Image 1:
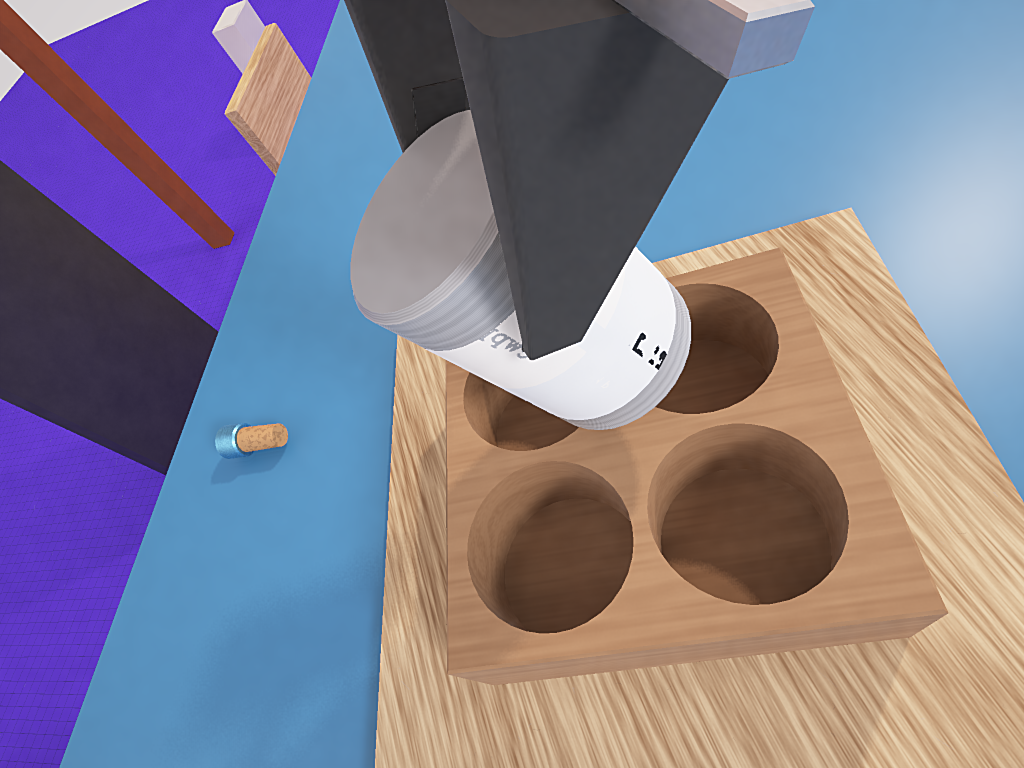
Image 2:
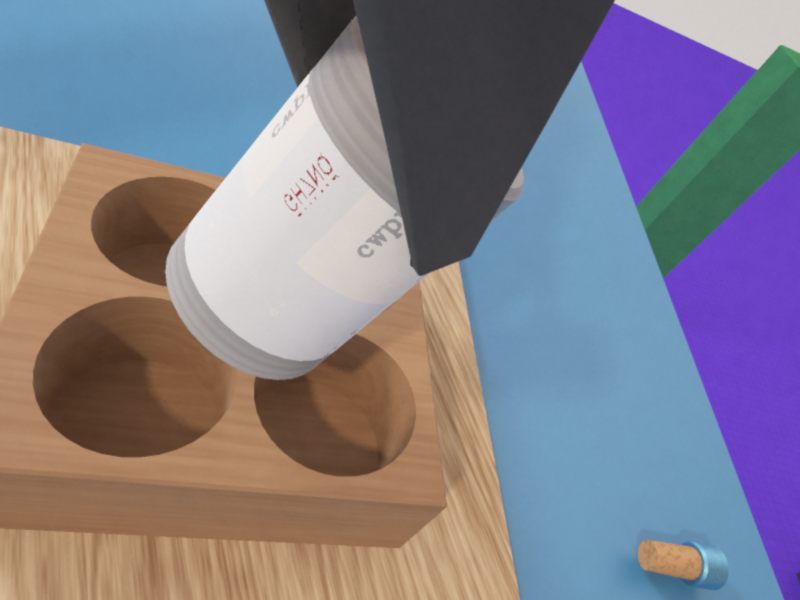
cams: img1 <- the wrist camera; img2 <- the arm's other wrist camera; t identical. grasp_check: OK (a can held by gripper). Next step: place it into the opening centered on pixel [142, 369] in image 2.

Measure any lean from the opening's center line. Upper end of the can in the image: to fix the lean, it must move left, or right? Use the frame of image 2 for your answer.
left
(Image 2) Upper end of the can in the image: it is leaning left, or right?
right
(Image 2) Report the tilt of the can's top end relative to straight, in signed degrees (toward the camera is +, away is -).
-3.9°
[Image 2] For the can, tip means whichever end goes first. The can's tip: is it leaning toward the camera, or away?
toward
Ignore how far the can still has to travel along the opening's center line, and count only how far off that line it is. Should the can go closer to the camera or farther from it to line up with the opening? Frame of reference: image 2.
Closer
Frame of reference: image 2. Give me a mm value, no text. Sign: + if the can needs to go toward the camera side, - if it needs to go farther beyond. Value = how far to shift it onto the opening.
13.3
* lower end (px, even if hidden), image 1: [613, 351]
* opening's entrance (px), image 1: [693, 344]
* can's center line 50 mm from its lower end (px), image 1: [520, 283]
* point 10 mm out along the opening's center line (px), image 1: [691, 329]
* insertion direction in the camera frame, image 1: [0.32, 0.50, 0.80]
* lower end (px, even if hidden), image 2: [250, 302]
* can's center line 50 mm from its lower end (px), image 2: [351, 200]
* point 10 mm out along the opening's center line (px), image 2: [144, 352]
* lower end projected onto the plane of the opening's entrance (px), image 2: [236, 349]
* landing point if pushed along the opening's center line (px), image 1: [626, 390]
